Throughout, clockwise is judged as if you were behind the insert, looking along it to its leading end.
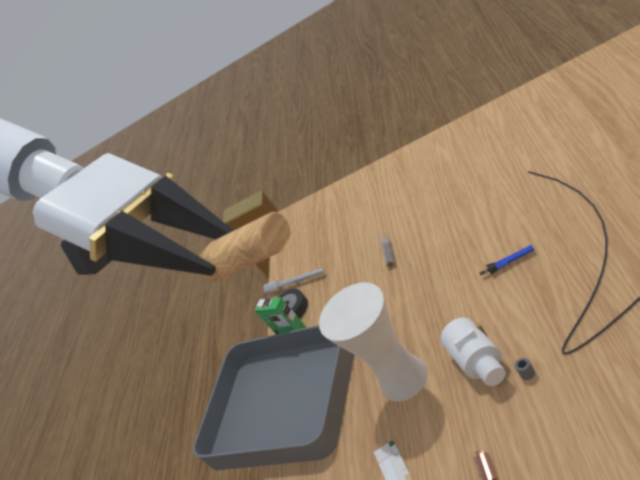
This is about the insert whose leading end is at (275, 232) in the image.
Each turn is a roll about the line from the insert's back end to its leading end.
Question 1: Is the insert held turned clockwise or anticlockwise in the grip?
clockwise

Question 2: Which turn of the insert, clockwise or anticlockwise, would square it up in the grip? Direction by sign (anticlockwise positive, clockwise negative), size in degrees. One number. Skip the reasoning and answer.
+4
